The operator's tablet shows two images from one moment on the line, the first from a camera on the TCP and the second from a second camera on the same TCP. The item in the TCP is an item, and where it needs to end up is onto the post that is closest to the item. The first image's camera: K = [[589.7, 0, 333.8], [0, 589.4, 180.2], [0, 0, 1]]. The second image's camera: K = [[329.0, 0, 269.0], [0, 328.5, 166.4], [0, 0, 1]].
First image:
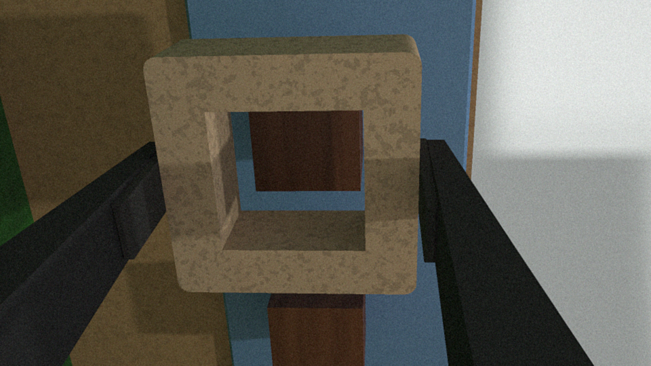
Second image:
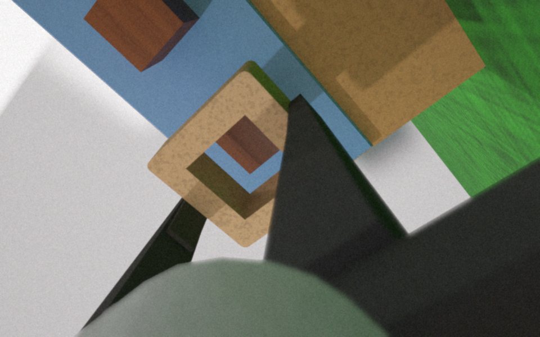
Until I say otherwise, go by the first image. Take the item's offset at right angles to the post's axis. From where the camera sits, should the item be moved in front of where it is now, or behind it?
behind
